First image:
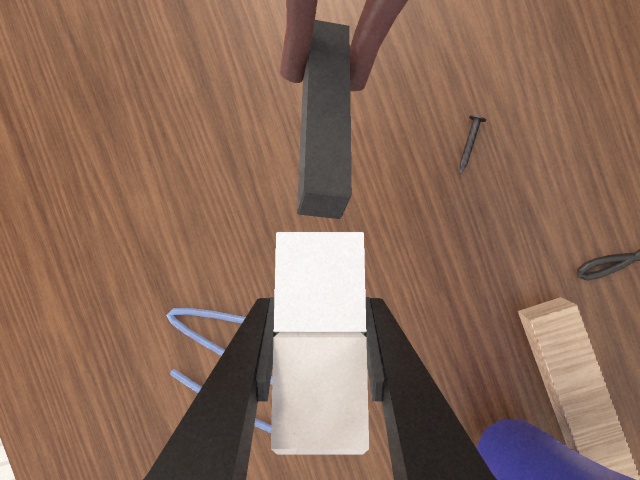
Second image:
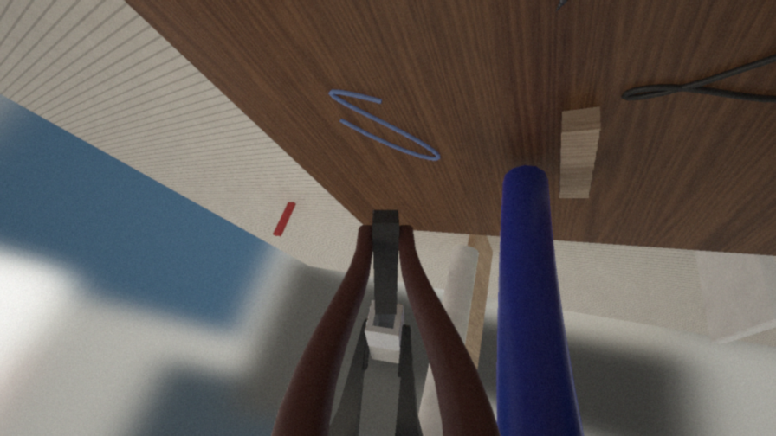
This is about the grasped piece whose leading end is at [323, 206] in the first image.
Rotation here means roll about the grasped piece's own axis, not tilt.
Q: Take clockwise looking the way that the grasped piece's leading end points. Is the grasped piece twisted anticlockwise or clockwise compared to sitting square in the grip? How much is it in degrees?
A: 0 degrees
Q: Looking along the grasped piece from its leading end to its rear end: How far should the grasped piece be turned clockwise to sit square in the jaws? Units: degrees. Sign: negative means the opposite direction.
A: 0
